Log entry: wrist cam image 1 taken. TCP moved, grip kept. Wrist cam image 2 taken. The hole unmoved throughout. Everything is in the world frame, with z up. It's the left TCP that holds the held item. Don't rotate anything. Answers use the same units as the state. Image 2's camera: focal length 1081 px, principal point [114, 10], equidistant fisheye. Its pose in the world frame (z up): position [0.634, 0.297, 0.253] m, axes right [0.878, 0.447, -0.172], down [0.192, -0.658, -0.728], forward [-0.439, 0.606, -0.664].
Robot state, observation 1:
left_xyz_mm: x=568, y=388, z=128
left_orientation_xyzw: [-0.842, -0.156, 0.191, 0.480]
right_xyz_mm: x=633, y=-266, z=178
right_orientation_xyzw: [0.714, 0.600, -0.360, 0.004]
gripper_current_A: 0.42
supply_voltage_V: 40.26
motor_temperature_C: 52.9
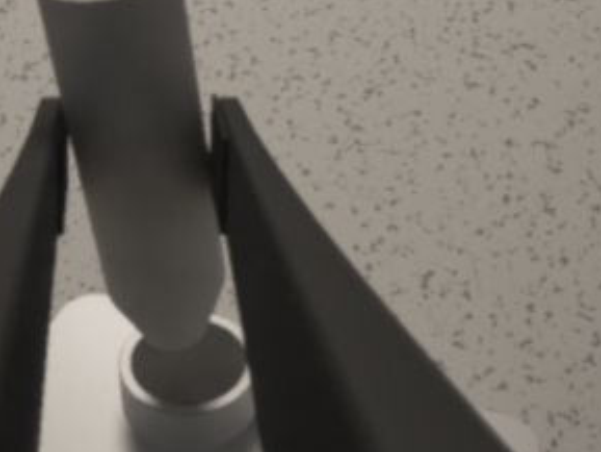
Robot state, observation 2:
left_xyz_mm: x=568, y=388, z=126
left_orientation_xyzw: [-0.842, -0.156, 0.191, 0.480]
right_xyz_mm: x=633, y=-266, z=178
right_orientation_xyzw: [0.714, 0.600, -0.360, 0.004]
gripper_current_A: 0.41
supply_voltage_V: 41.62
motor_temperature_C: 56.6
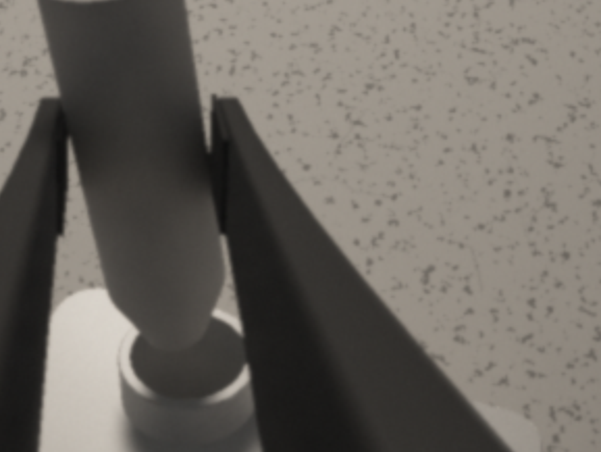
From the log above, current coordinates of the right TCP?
x=633, y=-266, z=178
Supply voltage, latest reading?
41.62 V
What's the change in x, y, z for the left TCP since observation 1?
x=0, y=0, z=-2
